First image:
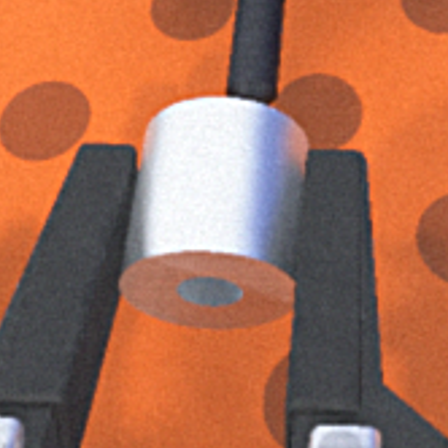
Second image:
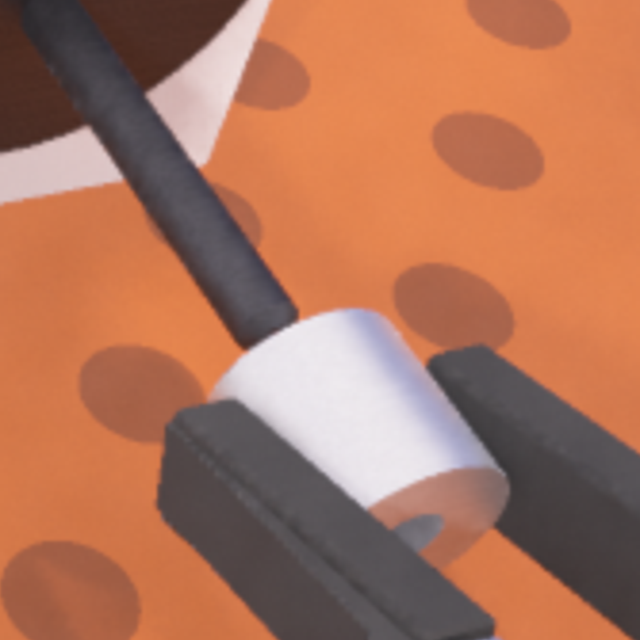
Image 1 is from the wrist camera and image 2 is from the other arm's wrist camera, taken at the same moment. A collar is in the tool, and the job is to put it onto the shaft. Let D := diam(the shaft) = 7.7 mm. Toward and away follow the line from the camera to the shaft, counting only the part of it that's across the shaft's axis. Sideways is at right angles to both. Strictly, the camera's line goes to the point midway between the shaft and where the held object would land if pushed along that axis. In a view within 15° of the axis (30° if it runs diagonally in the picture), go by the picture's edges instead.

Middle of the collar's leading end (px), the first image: (227, 141)
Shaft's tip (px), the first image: (250, 104)
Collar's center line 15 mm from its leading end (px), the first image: (215, 243)
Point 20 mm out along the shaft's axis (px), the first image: (236, 233)
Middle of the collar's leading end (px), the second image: (296, 381)
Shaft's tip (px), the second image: (275, 338)
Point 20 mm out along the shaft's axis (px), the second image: (373, 479)
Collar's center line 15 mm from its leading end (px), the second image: (371, 490)
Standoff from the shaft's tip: 7.3 mm
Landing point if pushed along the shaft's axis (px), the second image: (261, 331)
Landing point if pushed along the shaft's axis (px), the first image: (232, 96)
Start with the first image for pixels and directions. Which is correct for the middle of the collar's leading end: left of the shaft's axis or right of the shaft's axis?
Left
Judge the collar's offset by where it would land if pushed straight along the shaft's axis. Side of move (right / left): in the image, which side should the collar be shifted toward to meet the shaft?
Right
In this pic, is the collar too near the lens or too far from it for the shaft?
Too near
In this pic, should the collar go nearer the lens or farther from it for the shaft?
Farther
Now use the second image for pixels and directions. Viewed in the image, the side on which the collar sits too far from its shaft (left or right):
Left
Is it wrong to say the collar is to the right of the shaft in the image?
Yes
